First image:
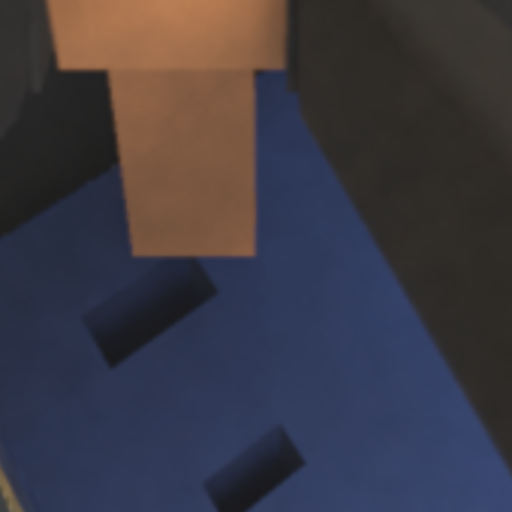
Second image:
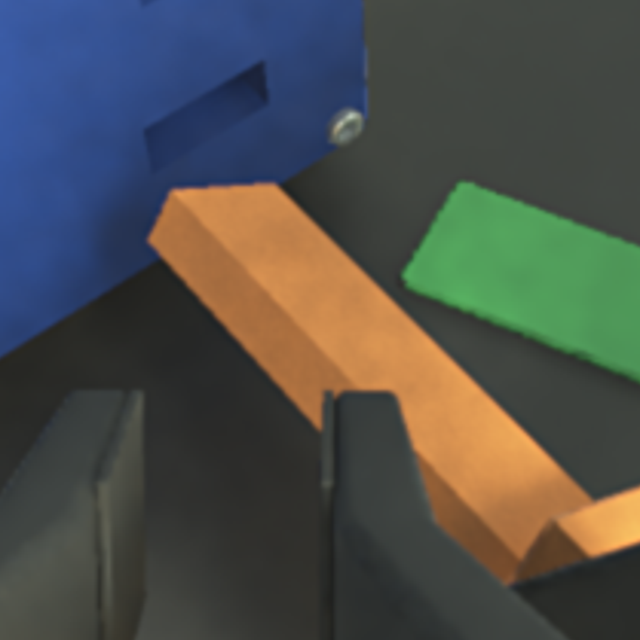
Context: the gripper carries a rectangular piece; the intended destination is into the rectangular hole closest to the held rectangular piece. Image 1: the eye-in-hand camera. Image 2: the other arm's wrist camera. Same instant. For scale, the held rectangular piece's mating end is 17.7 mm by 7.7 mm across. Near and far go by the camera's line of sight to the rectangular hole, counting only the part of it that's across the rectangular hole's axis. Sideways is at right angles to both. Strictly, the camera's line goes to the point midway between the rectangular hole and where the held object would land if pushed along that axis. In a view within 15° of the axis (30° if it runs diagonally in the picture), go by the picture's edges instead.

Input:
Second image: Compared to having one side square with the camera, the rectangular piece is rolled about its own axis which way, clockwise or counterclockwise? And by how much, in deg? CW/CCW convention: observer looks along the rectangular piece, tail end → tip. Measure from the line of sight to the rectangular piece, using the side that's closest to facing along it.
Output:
Counterclockwise, 34°
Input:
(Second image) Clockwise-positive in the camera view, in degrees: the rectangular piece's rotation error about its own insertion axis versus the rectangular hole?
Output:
35°
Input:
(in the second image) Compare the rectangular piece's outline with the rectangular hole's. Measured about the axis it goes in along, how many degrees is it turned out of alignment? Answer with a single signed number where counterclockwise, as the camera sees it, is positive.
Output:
-35 degrees
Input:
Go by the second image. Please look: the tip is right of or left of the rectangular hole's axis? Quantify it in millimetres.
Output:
Left, 8.1 mm
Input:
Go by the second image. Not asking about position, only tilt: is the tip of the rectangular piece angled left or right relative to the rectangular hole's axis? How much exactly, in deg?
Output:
0°
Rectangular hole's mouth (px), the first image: (150, 304)
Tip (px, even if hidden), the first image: (195, 233)
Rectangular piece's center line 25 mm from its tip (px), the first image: (189, 147)
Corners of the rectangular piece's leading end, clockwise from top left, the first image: (144, 215), (248, 215), (247, 252), (141, 252)
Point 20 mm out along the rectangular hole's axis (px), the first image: (142, 243)
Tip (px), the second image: (208, 206)
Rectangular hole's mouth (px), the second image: (208, 116)
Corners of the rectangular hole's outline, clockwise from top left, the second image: (143, 129), (263, 59), (268, 104), (152, 174)
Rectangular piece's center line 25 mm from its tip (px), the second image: (330, 334)
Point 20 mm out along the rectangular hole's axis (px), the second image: (300, 208)
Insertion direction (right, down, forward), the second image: [-0.62, -0.58, 0.53]
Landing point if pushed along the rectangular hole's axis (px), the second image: (153, 149)
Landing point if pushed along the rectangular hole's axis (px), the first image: (198, 270)
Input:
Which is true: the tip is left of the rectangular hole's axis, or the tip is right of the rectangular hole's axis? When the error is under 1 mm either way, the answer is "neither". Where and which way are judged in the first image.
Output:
Right
